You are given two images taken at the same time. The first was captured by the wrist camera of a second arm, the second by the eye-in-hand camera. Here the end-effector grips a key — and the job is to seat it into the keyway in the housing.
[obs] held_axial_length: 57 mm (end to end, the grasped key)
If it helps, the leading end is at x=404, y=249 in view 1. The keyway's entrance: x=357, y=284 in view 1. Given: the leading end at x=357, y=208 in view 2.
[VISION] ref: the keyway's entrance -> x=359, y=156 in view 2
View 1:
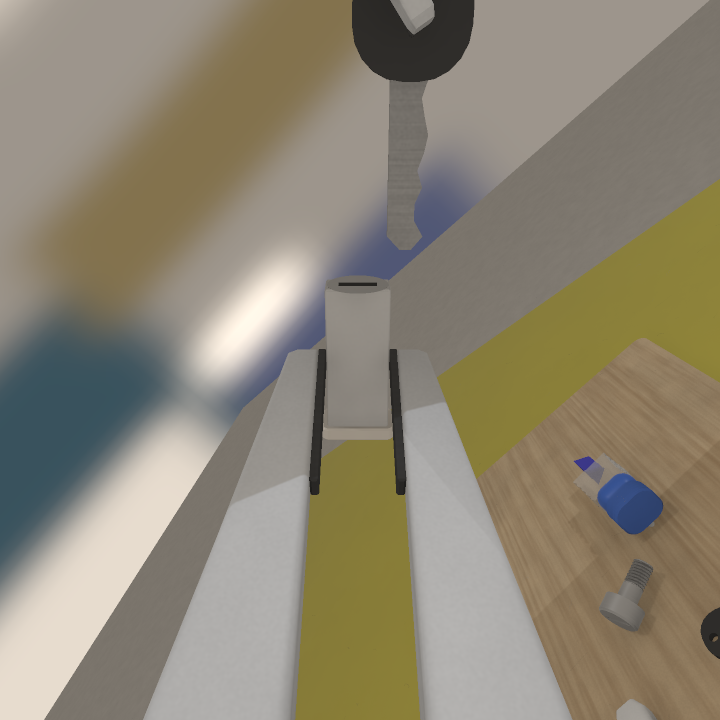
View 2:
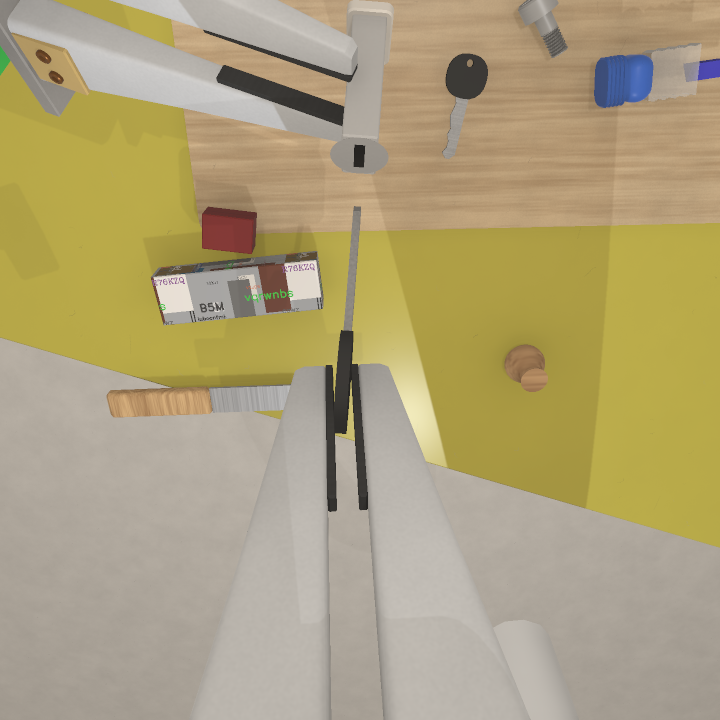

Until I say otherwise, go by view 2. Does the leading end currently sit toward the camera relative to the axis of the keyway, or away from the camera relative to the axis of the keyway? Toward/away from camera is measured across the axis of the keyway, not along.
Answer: away
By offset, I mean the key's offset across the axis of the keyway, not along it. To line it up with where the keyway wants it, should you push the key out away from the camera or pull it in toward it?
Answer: Pull in
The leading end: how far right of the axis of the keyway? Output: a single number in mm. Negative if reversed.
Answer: 0.6
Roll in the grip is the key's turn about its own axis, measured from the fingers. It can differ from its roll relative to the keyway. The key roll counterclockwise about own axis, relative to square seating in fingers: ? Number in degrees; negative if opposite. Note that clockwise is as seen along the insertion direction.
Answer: 0
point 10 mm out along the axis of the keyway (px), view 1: x=357, y=240
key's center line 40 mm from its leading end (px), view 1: x=411, y=47
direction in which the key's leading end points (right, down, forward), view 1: [0.00, 0.91, 0.41]
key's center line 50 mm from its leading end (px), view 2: x=342, y=401
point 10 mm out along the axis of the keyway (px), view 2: x=356, y=192
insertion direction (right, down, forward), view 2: [0.07, -0.96, 0.28]
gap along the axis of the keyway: 8.0 mm
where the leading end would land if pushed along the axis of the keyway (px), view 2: x=359, y=181
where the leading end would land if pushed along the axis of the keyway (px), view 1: x=403, y=283
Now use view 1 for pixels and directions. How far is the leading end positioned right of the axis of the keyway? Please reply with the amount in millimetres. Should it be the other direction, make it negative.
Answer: 10.5
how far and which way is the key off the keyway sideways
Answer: 10.5 mm right
